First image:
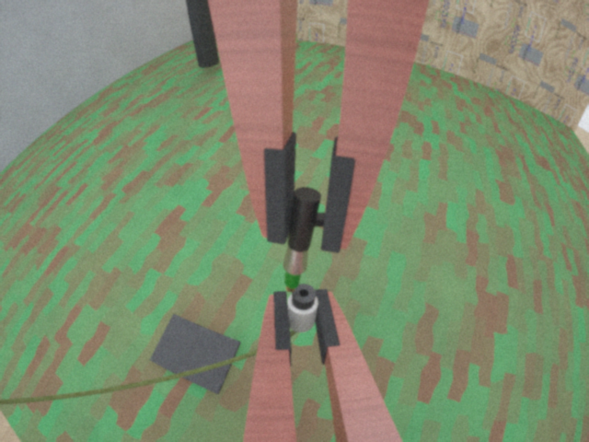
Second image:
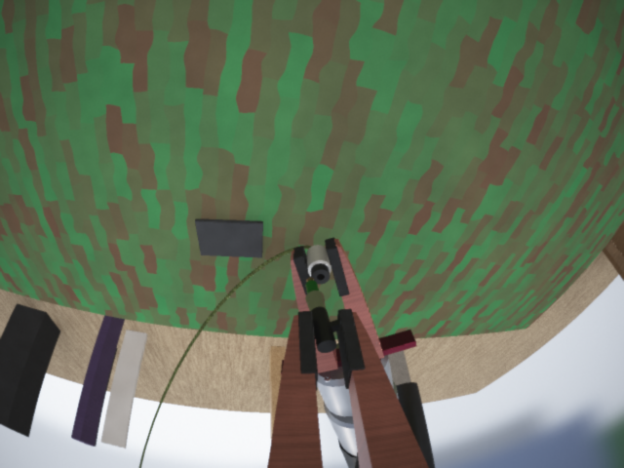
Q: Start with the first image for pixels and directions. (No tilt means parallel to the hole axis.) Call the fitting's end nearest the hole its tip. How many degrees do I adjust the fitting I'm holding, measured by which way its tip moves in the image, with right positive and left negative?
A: 5°

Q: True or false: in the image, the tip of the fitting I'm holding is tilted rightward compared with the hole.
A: False

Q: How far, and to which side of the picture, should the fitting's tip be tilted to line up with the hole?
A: 5° to the right

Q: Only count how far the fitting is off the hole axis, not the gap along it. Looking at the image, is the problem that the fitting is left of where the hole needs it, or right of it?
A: It's left of it.

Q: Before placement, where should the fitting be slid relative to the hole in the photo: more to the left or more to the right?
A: It should be slid more to the right.
